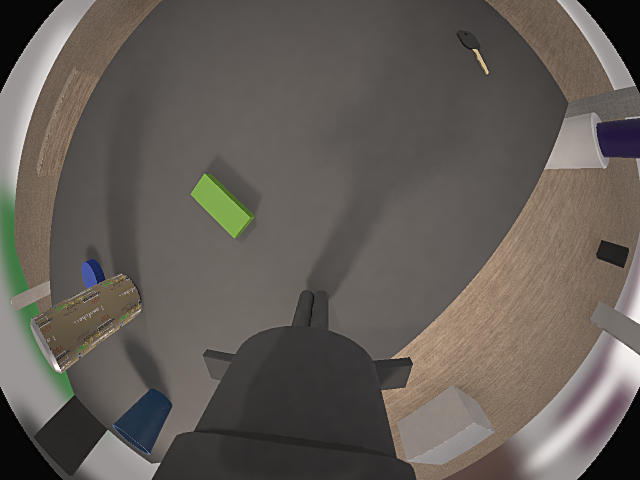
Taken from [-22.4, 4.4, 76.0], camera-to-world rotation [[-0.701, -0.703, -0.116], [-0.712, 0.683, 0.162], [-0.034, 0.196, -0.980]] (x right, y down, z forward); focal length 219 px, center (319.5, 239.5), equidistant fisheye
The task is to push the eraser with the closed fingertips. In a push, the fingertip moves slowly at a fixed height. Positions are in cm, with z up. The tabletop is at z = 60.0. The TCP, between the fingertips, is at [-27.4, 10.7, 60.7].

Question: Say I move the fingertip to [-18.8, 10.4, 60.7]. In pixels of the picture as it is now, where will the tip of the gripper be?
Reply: [235, 220]

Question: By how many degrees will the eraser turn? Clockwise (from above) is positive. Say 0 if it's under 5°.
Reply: 0
